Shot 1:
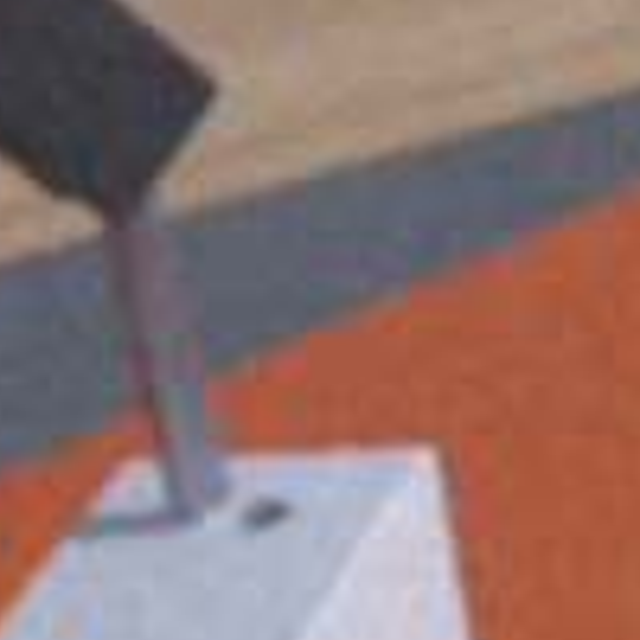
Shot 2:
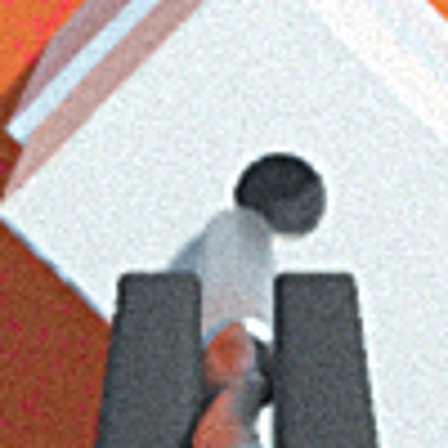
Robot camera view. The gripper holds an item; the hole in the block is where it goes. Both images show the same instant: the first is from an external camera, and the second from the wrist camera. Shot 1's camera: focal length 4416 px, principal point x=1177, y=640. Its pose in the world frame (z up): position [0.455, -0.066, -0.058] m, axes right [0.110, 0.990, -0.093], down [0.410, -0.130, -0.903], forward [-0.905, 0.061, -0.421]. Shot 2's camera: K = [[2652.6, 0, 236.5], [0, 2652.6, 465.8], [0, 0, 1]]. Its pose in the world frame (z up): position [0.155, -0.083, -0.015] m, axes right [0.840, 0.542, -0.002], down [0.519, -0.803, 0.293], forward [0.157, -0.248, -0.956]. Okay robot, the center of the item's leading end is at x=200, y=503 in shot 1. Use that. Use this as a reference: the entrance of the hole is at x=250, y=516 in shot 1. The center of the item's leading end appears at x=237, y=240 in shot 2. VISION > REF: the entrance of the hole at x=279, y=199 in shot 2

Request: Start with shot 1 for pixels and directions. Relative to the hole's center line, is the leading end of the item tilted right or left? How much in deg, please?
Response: 2° right
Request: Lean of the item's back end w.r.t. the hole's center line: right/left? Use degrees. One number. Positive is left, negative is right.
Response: 2
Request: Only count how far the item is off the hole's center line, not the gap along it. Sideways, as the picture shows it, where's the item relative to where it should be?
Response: Too far left
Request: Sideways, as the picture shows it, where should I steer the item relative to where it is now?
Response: Further right
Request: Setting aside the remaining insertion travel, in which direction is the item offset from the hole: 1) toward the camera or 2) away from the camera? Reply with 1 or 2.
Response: 2
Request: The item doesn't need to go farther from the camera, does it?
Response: No, it doesn't.
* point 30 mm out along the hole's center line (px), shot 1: x=167, y=93
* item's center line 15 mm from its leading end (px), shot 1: x=151, y=299
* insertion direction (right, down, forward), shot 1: [0.09, 0.90, 0.42]
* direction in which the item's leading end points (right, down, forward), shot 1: [0.12, 0.89, 0.44]
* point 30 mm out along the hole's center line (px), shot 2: x=287, y=321
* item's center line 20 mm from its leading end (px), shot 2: x=237, y=337
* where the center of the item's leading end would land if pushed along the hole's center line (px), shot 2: x=237, y=236
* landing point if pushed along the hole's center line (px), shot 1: x=203, y=517
